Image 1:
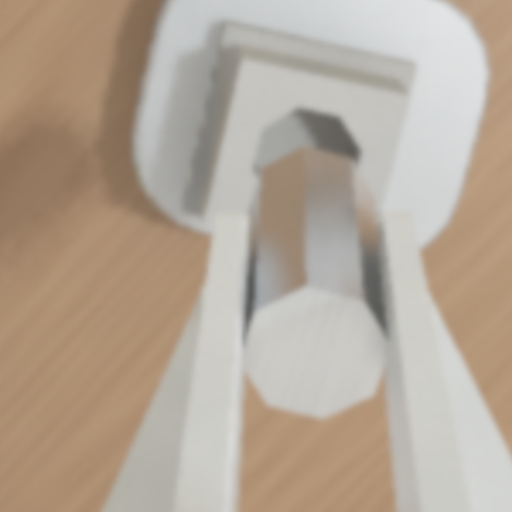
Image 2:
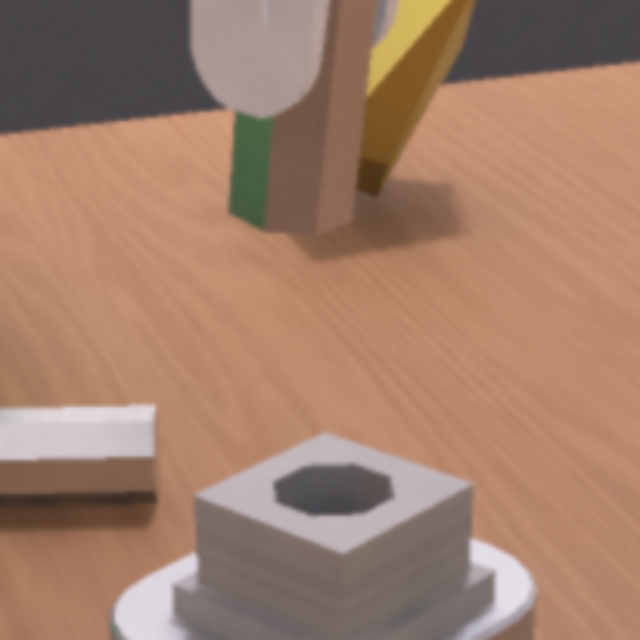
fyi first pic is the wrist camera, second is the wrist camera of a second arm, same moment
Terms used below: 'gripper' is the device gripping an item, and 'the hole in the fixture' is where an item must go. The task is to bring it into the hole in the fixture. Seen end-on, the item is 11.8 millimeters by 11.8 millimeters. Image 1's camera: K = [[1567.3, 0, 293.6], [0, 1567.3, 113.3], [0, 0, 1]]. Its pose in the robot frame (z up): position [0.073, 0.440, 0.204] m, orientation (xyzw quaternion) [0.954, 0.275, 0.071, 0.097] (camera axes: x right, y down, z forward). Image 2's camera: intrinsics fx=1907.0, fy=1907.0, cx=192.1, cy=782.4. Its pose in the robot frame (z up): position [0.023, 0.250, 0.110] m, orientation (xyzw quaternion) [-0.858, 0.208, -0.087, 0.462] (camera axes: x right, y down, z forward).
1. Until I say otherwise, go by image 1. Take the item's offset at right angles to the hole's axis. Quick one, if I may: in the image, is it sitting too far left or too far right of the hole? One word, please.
left
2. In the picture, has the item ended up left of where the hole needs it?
Yes
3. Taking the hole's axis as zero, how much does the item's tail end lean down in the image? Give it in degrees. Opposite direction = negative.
9.2
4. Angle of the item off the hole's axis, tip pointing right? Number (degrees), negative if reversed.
4.7
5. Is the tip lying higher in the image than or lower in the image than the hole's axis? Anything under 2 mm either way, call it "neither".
Higher
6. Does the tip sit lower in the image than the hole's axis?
No
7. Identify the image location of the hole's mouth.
[306, 160]
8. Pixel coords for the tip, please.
[311, 203]
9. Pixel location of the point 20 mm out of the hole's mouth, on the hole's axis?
[323, 207]
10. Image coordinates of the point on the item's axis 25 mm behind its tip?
[314, 330]
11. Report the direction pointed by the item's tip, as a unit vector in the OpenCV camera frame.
[0.00, -0.38, 0.93]
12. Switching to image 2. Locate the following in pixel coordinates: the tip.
[289, 205]
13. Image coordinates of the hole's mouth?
[333, 489]
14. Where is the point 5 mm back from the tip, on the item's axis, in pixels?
[294, 155]
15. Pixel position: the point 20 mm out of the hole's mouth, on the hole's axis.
[333, 303]
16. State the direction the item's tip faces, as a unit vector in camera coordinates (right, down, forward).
[-0.05, 0.73, 0.68]
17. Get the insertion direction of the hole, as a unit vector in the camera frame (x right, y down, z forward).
[0.04, 0.83, 0.56]
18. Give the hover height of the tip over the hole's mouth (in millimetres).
30.0 mm
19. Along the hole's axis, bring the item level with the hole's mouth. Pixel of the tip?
[294, 491]
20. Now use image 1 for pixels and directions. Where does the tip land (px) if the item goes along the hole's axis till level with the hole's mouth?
[287, 133]
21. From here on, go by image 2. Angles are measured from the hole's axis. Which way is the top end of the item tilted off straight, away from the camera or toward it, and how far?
Toward the camera, 8.6 degrees
